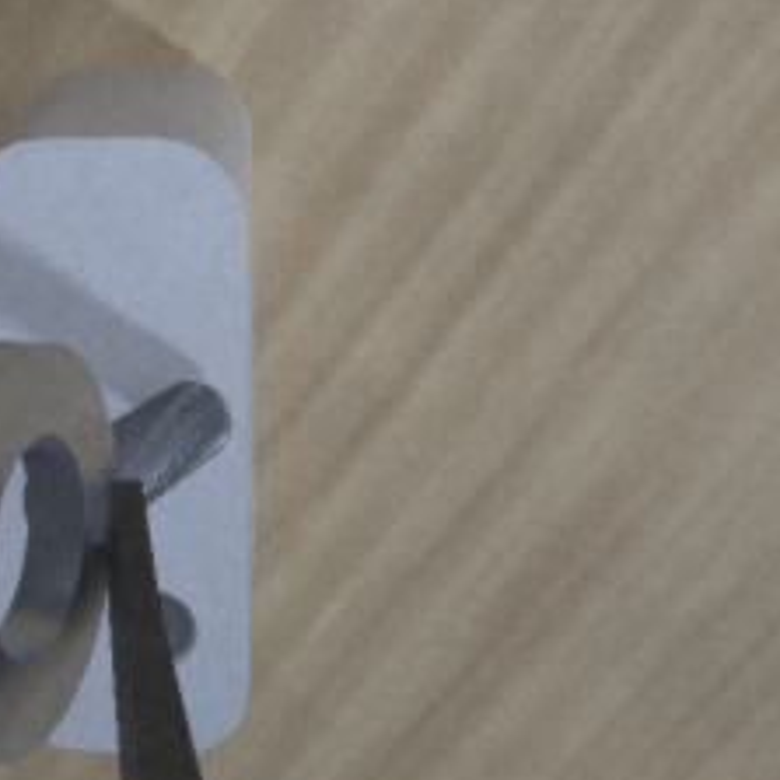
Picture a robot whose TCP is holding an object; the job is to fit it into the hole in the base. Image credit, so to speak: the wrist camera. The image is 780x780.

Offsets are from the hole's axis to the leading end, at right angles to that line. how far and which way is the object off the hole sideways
1.4 mm right
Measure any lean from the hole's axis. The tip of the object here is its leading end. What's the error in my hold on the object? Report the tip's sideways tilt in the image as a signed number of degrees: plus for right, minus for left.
17°
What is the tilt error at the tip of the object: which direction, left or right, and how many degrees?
Right, 17°
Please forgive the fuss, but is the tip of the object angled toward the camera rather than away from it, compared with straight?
No
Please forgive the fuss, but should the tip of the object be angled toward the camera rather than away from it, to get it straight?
Yes
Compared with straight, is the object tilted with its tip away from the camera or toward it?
It's tilted with its tip away from the camera.
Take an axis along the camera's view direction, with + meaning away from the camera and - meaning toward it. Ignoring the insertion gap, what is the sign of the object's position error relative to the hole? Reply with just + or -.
-
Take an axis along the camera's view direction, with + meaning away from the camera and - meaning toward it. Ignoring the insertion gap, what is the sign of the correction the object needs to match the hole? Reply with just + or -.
+
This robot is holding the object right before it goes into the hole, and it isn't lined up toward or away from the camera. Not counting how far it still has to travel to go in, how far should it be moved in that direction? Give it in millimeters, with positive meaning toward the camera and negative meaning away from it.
-26.4 mm
